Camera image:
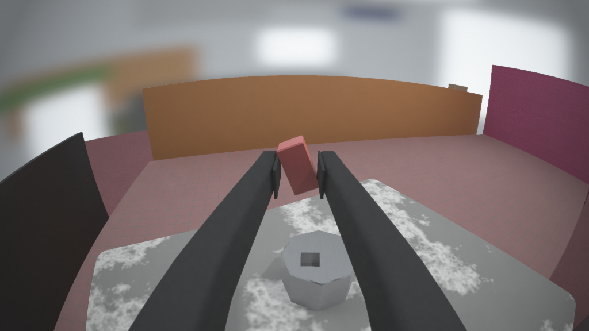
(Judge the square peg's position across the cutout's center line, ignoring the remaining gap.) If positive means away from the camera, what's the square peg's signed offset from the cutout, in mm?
-26 mm

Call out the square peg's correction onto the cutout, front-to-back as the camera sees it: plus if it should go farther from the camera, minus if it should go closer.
+26 mm

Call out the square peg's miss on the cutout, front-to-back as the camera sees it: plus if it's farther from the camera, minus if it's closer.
-26 mm

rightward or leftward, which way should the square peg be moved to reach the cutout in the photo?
rightward

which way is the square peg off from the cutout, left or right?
left

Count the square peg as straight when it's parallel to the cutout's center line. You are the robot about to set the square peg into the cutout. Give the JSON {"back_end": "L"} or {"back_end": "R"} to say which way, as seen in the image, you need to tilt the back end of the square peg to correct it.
{"back_end": "R"}

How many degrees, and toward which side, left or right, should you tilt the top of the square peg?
21 degrees, right
